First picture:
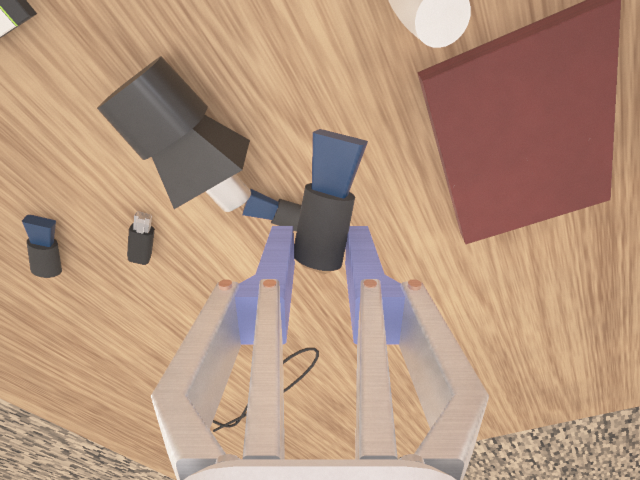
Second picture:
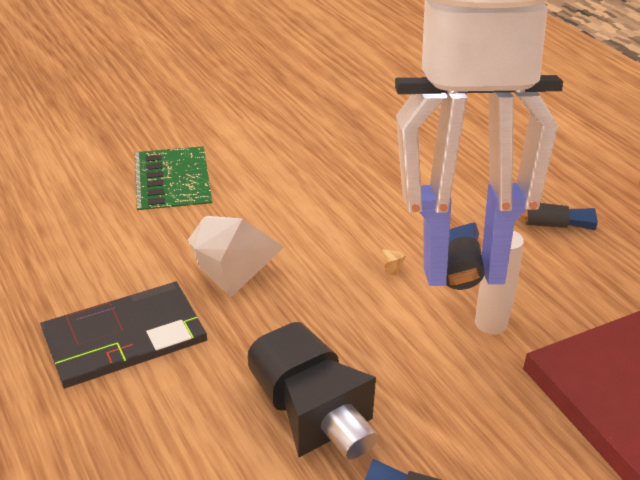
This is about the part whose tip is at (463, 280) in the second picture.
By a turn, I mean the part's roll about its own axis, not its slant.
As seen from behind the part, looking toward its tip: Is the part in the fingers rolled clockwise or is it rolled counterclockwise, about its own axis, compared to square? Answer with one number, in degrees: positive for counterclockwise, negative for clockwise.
-21
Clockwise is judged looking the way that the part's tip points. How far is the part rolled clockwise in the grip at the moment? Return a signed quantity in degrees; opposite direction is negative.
21
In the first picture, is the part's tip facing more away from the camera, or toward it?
away
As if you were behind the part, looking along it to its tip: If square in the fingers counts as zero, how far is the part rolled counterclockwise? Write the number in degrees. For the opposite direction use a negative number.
-21
